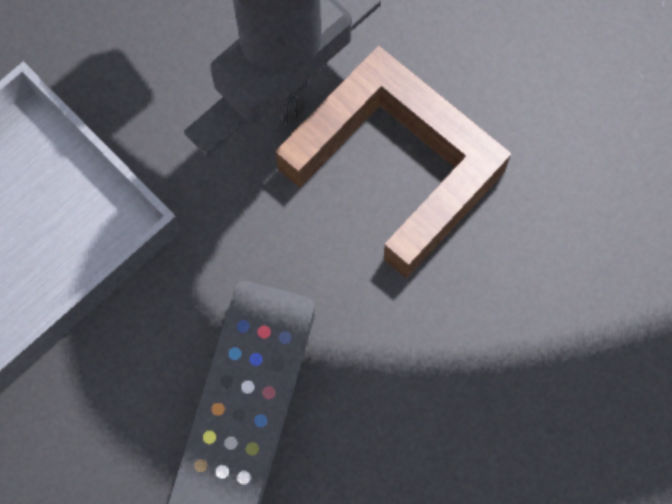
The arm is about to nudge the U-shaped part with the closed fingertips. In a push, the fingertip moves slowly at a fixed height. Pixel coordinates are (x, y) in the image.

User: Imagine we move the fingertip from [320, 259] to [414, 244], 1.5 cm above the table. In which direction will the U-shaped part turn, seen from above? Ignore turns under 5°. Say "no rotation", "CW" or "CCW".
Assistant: CCW
